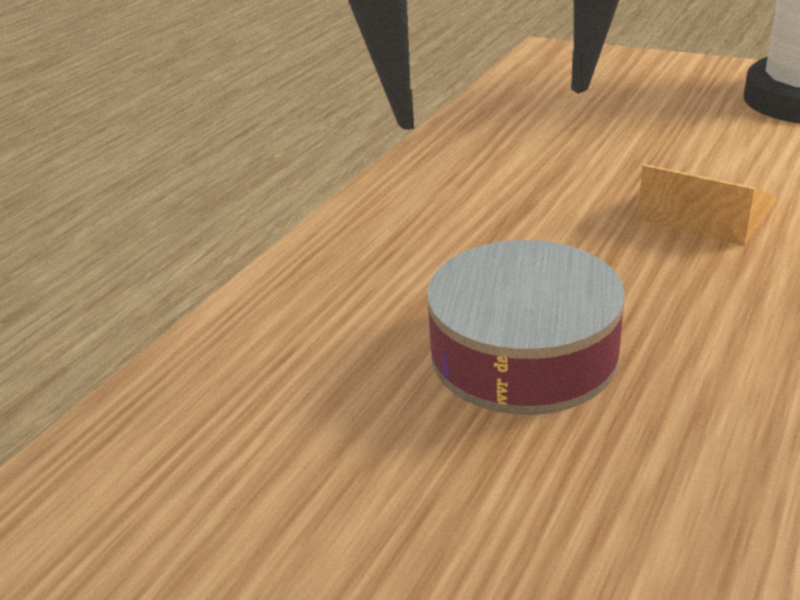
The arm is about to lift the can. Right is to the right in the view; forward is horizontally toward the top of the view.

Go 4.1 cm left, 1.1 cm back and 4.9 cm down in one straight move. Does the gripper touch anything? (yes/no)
no
